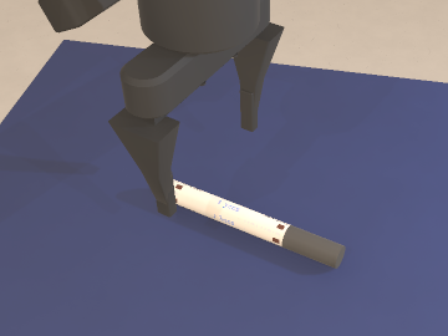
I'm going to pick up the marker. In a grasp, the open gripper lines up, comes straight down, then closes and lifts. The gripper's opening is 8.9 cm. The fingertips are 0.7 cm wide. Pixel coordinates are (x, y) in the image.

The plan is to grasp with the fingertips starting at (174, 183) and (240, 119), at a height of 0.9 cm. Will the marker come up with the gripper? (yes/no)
no
